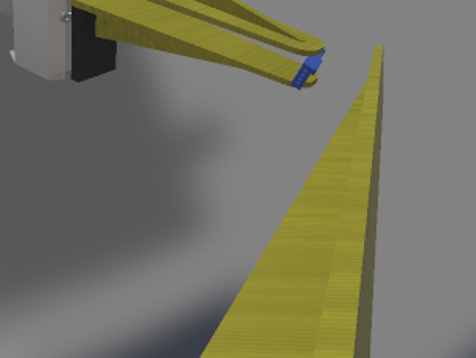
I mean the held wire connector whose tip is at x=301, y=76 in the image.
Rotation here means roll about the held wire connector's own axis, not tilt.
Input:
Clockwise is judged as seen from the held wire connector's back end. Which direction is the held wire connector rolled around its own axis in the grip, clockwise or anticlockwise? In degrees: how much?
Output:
Anticlockwise, 20 degrees
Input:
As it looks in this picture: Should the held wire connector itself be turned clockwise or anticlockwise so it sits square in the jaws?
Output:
Anticlockwise
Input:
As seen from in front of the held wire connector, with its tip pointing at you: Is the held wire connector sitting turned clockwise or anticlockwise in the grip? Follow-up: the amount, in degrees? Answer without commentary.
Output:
Clockwise, 20 degrees
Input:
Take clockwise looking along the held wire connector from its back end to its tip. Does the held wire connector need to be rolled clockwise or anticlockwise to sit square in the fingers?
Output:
Clockwise
